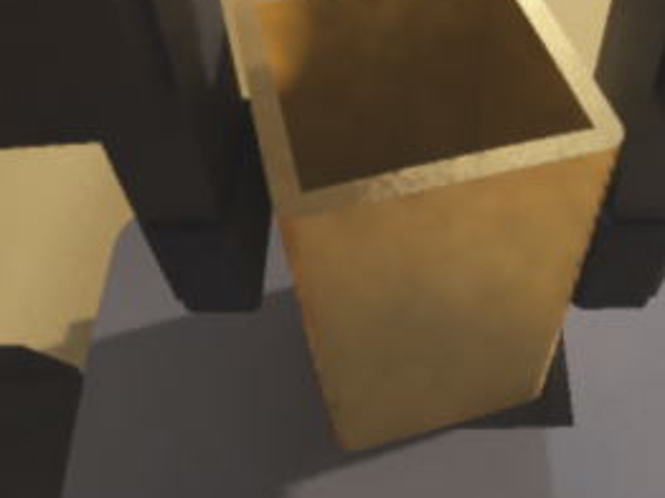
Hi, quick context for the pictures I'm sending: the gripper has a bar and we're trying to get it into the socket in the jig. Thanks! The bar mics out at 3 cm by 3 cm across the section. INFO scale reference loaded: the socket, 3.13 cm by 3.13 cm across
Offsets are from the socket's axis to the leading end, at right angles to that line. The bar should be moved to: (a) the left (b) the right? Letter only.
b
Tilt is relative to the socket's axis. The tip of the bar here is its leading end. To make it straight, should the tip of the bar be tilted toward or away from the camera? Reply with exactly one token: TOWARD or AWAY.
TOWARD
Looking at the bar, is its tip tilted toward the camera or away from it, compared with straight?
away
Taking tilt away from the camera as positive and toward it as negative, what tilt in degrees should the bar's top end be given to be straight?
+2°
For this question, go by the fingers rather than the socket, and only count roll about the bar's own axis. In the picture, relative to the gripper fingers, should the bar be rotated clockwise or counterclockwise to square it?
It should be rotated clockwise.
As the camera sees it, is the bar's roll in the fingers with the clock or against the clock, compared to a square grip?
against the clock
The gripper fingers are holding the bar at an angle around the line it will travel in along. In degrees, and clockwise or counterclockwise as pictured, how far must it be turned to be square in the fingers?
16 degrees, clockwise
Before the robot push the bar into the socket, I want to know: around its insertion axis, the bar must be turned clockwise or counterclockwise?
Clockwise
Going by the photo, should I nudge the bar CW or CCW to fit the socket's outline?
Nudge it 16° CW.
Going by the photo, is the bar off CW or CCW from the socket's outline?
It's off 16° CCW.
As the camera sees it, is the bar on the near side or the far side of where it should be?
the near side
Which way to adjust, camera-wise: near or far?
Far.
